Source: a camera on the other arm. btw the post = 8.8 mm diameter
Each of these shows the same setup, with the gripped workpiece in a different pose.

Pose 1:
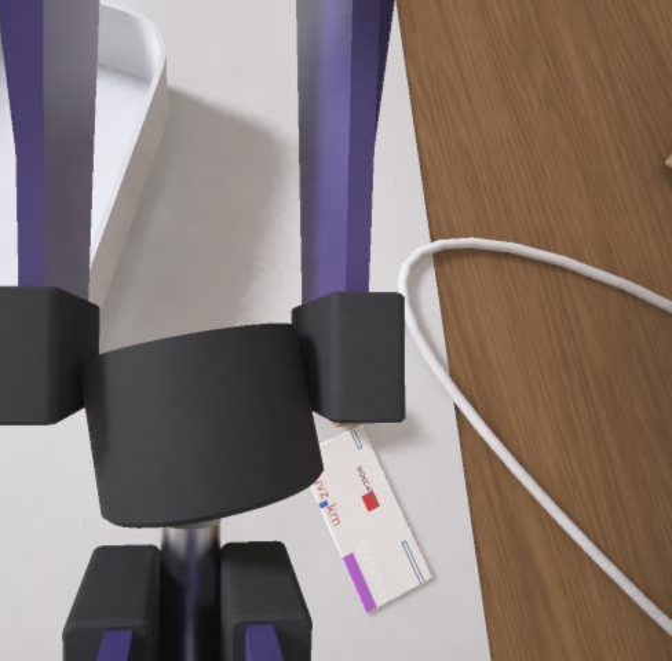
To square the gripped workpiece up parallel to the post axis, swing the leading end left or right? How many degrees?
10.7 degrees left

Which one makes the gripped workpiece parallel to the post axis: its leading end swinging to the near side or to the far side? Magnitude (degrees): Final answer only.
0.5 degrees to the near side
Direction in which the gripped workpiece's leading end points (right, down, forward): [0.19, 0.98, -0.12]

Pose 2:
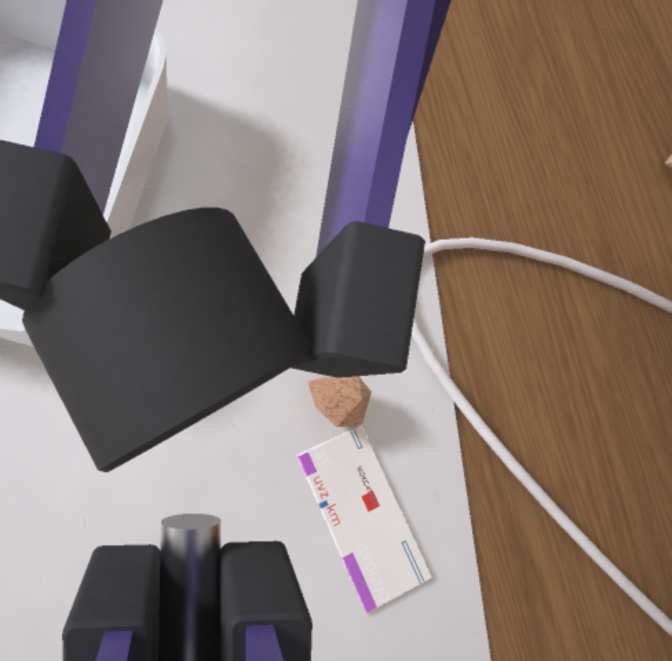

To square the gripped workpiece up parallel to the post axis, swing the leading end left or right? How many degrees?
29.5 degrees left
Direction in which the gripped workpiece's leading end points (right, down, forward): [0.49, 0.86, -0.12]

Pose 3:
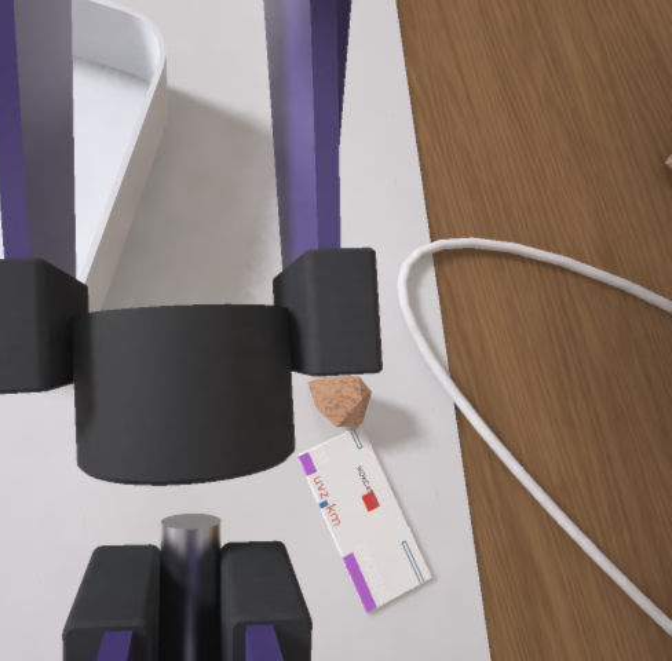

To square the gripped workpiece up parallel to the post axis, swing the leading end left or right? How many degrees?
3.2 degrees left

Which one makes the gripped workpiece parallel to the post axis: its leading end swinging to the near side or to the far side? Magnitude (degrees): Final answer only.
5.9 degrees to the near side
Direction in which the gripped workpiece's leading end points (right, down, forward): [0.05, 1.00, -0.03]

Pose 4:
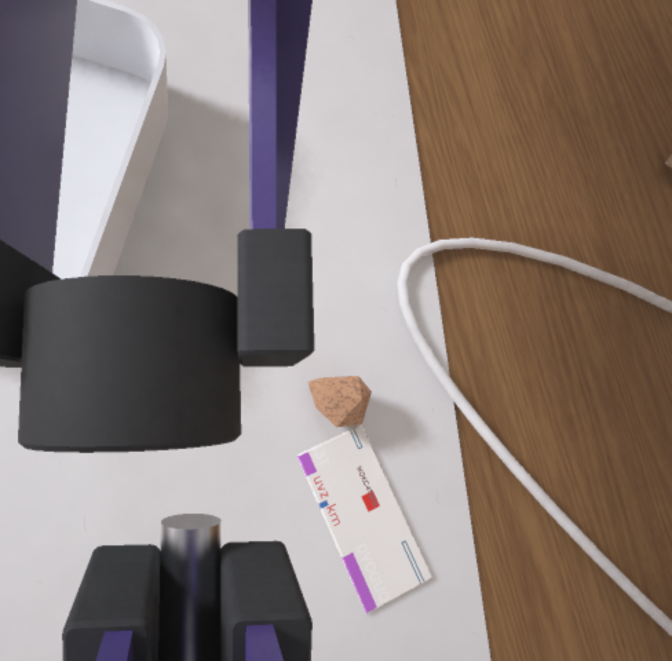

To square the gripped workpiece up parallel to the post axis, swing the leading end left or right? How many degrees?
0.9 degrees left

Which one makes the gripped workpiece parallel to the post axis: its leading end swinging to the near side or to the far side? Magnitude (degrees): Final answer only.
0.5 degrees to the far side
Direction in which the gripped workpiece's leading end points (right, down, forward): [0.02, 0.99, -0.15]

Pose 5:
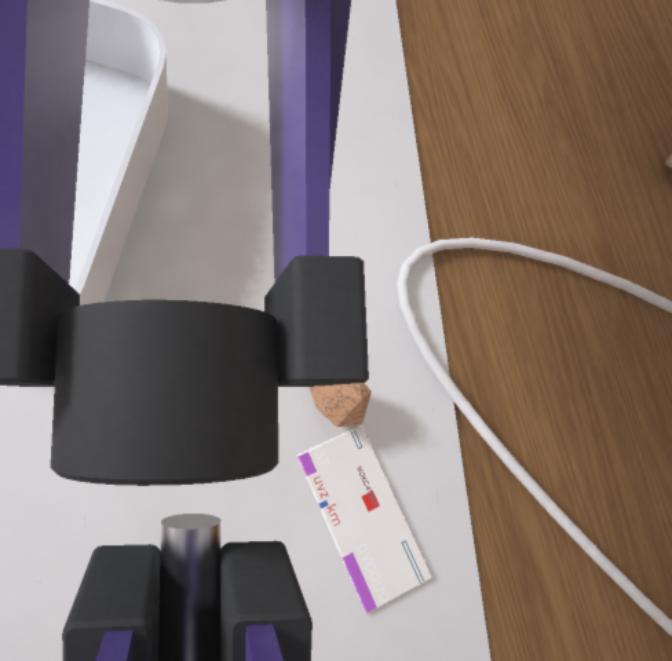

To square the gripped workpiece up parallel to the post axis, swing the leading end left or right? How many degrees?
0.0 degrees

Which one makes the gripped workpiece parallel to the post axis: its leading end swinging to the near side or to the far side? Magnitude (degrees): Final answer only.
0.4 degrees to the far side
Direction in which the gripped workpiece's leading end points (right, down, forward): [0.00, 0.99, -0.15]

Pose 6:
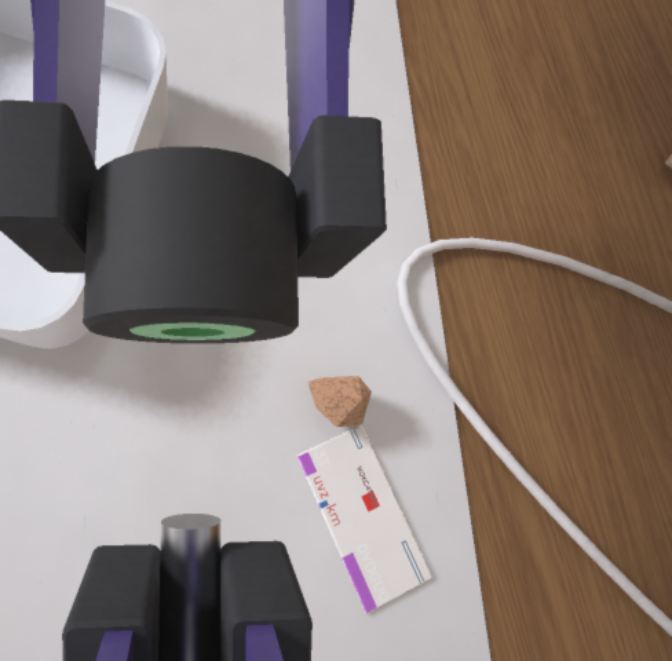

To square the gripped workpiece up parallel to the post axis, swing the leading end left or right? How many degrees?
0.0 degrees

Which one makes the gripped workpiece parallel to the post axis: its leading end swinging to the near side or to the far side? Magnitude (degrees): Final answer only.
0.0 degrees
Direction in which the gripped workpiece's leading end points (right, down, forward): [0.00, 0.99, -0.14]

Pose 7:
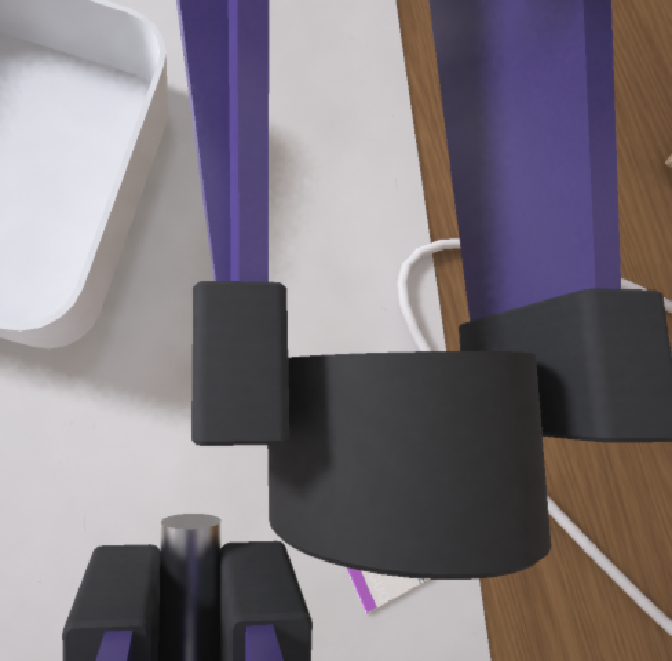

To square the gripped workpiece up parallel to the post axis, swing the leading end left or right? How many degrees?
0.3 degrees left

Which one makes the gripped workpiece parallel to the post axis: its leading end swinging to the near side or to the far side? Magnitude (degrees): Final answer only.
1.7 degrees to the near side
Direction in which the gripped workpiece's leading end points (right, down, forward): [0.01, 0.99, -0.11]

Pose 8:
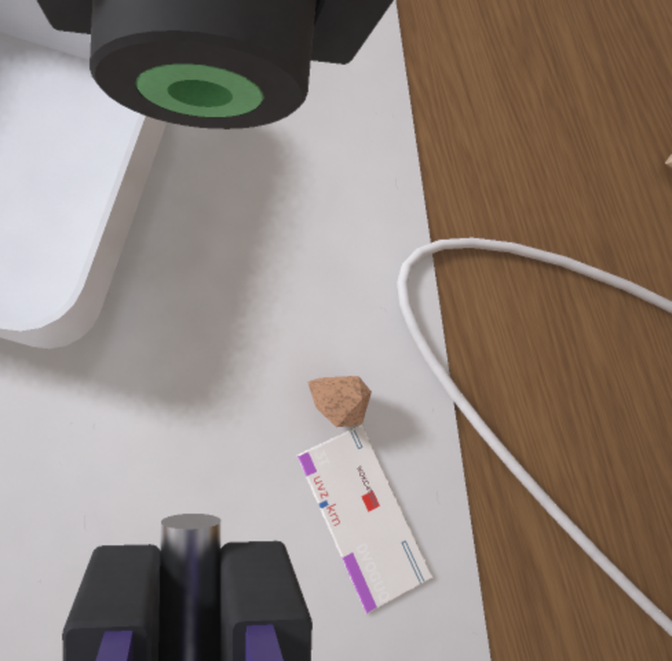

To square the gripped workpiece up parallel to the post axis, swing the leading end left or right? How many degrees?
3.5 degrees right

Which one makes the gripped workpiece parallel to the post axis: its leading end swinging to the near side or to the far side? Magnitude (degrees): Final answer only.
13.8 degrees to the near side
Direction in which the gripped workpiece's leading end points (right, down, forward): [-0.08, 0.99, 0.09]
